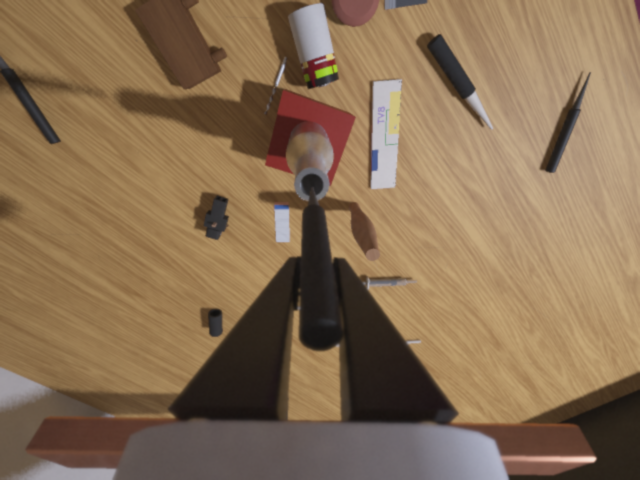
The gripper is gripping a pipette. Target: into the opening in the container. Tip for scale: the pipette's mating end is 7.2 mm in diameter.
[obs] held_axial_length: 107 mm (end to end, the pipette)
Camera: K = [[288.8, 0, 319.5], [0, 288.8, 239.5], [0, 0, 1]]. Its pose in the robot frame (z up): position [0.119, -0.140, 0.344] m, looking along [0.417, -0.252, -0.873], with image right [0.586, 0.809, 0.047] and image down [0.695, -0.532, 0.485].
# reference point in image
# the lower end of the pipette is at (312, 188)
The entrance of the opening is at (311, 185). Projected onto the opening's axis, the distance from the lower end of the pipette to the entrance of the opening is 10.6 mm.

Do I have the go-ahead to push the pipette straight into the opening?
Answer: Yes. It's lined up and straight, so push it straight in.
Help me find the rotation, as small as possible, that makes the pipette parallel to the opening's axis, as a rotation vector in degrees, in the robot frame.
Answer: [0, 0, 0]
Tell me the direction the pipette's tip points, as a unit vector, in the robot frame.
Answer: [0.00, 0.00, -1.00]
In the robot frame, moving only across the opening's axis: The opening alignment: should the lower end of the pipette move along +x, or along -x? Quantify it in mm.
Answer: 1.3 mm +x
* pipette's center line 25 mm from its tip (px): (313, 205)
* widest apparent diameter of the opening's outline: 24 px
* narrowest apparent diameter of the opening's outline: 23 px
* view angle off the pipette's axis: 19 deg
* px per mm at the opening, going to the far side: 1.6
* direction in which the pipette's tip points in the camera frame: [-0.04, -0.48, 0.87]
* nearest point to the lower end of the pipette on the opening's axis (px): (312, 191)
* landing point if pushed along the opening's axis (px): (311, 182)
